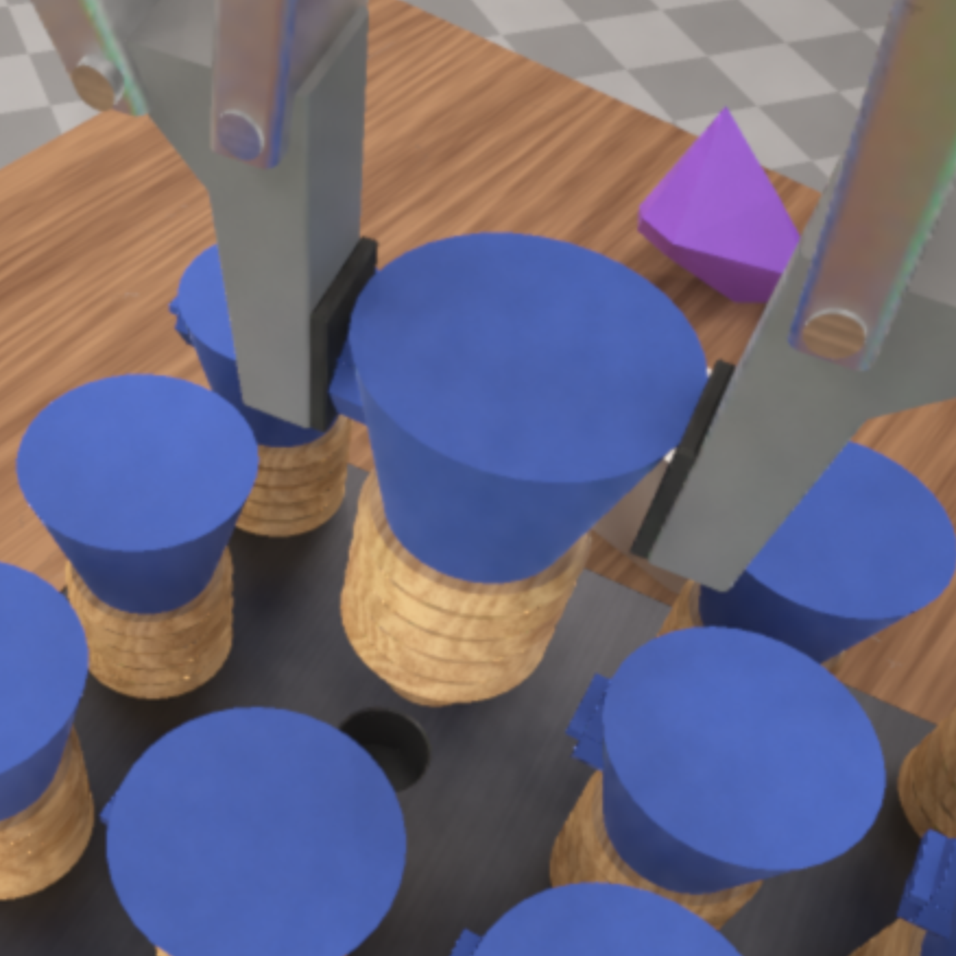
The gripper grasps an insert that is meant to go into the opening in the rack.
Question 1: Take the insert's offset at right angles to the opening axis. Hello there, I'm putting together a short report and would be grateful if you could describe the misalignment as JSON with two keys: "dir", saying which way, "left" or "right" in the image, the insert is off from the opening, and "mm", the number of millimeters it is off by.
{"dir": "right", "mm": 4.3}
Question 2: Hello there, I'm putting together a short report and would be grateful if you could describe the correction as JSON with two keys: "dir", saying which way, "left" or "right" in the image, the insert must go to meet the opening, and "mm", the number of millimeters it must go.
{"dir": "left", "mm": 4.3}
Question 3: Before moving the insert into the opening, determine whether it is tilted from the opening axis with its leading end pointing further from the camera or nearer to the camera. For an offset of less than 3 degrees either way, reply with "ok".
ok
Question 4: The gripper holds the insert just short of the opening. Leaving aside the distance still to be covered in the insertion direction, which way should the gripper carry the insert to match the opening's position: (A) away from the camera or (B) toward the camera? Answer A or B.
A
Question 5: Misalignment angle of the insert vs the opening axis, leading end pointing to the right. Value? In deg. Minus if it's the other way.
-1.5
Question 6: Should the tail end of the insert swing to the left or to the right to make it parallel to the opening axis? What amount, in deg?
1.5 degrees left
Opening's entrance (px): x=381, y=749
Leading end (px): x=429, y=662
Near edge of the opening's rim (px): x=371, y=789
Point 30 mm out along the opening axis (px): x=402, y=658
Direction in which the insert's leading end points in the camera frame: [-0.06, 0.53, 0.84]
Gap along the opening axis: 38.5 mm
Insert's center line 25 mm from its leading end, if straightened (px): x=456, y=559
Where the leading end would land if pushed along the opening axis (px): x=398, y=780
